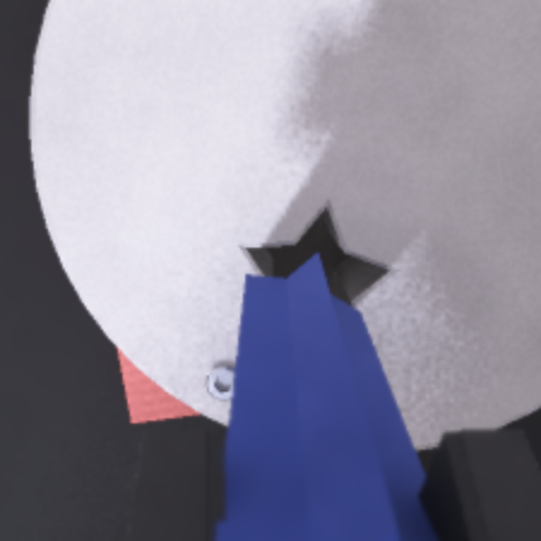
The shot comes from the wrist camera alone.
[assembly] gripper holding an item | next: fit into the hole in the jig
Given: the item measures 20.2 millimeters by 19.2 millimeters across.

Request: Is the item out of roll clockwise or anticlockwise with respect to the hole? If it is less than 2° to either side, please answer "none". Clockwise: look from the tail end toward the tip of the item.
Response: Clockwise
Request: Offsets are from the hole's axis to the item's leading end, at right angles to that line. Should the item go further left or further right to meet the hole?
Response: right
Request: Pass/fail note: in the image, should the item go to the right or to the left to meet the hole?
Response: To the right
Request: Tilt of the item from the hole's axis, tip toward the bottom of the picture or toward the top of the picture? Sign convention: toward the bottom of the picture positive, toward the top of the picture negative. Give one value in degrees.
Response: -6
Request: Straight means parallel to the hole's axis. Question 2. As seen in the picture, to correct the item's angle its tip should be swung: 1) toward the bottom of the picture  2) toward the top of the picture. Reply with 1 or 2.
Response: 1
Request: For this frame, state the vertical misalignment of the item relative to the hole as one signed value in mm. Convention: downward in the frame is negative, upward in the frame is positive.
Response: -4.1 mm
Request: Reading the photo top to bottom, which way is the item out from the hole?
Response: Toward the bottom
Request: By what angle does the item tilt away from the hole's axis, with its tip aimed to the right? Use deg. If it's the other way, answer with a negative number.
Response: -1
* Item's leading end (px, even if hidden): [296, 308]
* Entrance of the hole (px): [313, 283]
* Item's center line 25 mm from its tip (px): [302, 359]
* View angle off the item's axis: 16°
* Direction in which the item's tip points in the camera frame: [0.08, -0.27, 0.96]
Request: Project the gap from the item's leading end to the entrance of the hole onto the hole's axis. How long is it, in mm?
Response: Unclear from nearly end-on: roughly 0 to 7 mm. A look from the side would help.
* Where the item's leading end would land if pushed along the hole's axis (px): [296, 306]
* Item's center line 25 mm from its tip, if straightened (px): [300, 342]
